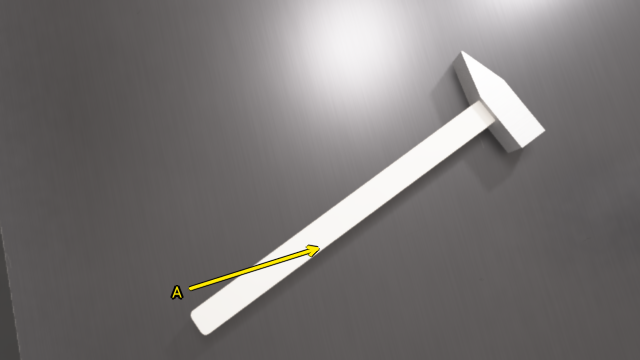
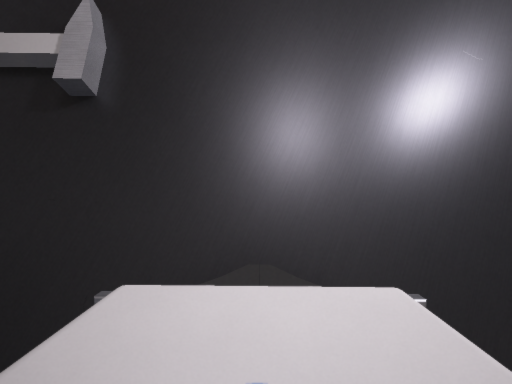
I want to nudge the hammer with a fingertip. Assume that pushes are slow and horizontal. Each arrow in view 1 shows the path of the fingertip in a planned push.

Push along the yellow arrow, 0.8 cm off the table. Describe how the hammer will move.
It slides, and turns counterclockwise by about 10° (seen from above).

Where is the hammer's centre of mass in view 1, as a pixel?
(471, 125)
